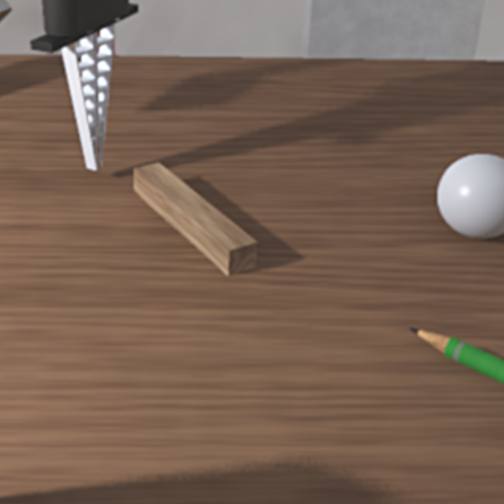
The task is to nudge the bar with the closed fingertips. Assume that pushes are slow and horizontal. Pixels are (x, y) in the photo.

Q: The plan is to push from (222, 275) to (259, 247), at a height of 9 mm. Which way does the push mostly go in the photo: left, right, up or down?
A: right

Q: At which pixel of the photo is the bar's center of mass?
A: (190, 214)

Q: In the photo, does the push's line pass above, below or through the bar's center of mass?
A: Below it

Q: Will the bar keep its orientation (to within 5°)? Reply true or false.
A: false
